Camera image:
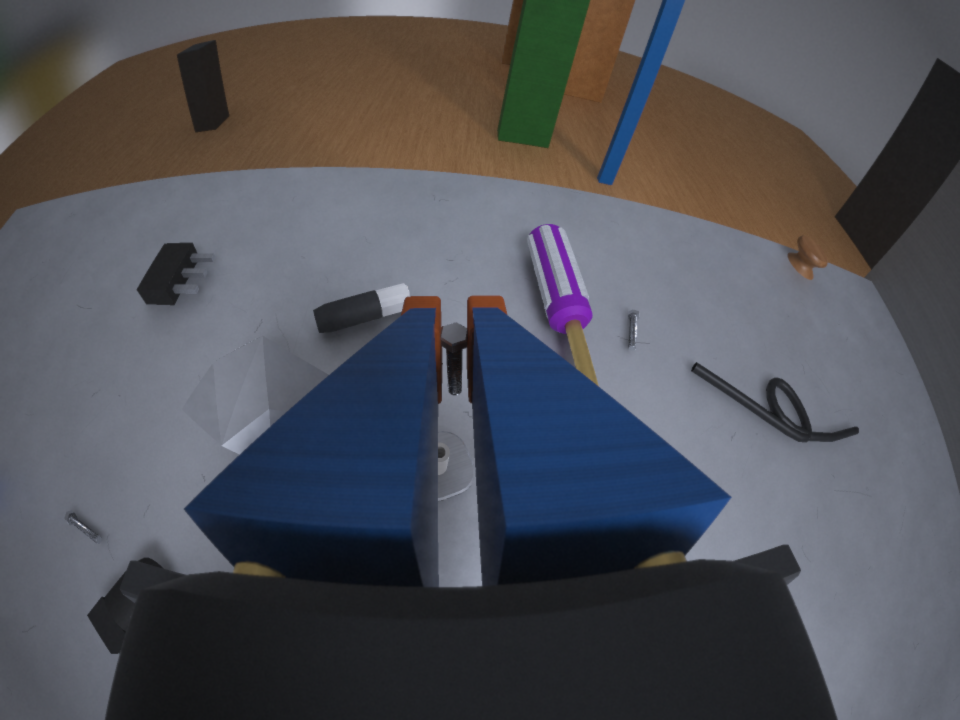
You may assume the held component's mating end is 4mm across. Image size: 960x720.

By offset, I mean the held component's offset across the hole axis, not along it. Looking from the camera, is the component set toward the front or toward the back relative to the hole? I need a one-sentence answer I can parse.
It is set toward the back.
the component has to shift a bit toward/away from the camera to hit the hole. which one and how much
toward, 6 mm
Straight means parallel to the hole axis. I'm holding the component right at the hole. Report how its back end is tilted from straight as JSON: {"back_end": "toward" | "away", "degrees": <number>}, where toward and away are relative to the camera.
{"back_end": "away", "degrees": 2}
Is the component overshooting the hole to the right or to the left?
right
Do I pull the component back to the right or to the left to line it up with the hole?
left
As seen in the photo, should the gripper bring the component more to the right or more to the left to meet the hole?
It should bring it more to the left.
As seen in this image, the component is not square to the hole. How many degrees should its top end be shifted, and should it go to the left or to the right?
5 degrees, to the right
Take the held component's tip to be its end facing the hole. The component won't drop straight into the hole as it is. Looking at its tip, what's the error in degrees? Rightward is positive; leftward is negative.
+5°
